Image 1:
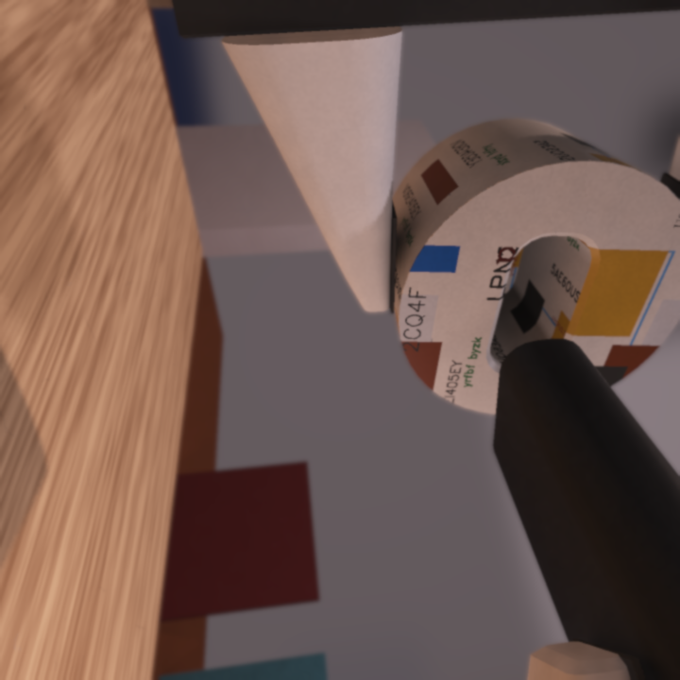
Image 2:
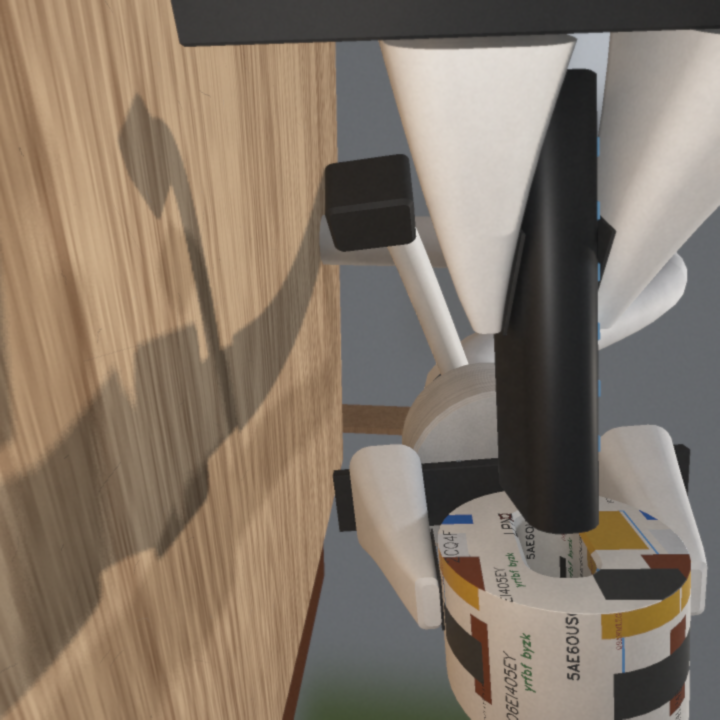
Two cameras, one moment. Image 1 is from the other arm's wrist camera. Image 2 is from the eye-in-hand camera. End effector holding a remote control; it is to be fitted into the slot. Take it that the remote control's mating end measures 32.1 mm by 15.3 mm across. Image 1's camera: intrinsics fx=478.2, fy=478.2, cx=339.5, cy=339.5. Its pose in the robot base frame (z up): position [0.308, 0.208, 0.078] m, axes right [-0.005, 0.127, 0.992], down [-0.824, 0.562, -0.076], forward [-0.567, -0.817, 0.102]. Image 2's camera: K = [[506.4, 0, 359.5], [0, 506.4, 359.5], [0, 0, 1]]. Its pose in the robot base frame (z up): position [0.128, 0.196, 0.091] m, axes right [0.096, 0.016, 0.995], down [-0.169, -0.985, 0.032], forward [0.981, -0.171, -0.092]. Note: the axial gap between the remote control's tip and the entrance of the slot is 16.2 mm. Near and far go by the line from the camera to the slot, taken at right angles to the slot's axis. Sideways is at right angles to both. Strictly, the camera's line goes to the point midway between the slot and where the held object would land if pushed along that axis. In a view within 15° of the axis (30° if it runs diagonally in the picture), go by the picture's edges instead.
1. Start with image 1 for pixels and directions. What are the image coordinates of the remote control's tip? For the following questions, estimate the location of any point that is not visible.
[534, 404]
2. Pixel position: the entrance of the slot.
[539, 311]
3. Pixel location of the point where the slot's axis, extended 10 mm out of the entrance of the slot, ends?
[558, 338]
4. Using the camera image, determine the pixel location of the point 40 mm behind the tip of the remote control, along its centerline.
[648, 614]
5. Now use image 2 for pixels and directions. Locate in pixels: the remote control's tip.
[544, 501]
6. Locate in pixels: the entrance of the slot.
[551, 538]
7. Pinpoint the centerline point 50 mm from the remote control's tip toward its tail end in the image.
[539, 289]
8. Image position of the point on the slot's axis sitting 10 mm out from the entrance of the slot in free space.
[550, 502]
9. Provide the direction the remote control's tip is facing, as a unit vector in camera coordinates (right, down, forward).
[0.08, 0.98, 0.16]
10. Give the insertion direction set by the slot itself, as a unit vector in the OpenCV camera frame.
[0.09, 0.98, 0.16]
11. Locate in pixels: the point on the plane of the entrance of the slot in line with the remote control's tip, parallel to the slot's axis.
[546, 563]
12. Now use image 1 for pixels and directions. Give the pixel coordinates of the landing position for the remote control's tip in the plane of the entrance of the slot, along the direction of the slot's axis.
[508, 355]
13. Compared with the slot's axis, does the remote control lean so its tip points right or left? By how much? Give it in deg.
Left, 1 degree
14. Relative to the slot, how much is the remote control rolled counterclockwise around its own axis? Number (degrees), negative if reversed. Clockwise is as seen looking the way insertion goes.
9
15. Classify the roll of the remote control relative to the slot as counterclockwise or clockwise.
Counterclockwise
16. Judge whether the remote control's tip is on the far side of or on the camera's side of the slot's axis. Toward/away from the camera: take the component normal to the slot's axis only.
Far side
